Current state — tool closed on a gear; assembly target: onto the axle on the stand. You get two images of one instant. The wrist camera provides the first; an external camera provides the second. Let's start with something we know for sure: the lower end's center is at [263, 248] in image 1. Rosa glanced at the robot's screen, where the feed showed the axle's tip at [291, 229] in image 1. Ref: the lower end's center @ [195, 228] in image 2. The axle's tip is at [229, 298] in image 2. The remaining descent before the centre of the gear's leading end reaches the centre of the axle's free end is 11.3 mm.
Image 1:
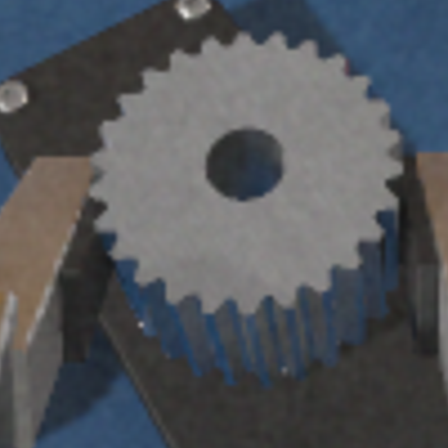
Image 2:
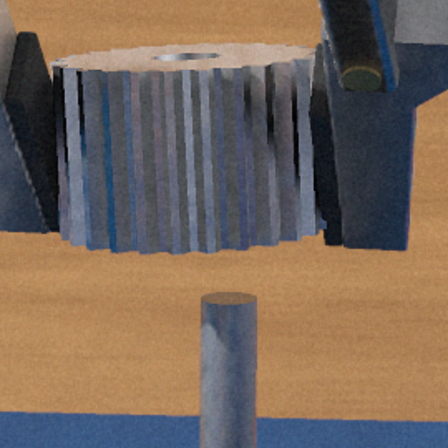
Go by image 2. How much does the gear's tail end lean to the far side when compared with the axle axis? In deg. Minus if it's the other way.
1

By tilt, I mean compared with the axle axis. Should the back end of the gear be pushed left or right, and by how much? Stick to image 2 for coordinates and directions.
Right, 3°

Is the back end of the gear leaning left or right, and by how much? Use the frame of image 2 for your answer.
Left, 3°

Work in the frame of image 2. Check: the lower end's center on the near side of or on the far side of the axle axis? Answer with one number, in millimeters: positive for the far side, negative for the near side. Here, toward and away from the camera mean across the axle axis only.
-7.2

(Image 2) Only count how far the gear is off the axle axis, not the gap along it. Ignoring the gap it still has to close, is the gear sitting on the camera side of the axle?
Yes
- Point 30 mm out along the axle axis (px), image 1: [287, 123]
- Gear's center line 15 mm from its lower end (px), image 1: [252, 195]
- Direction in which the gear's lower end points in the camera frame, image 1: [0.03, 0.60, 0.80]
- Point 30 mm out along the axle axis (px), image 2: [230, 84]
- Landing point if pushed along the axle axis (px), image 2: [195, 310]
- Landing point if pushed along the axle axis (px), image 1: [266, 282]

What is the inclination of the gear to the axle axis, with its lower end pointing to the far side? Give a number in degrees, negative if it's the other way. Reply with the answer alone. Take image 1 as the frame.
0

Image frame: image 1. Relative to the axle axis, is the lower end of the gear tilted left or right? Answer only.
Right

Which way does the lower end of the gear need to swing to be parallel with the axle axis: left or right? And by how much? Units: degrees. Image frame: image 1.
Left, 3°

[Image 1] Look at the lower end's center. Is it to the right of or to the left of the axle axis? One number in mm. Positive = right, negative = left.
-4.0

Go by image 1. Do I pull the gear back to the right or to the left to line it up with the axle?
right
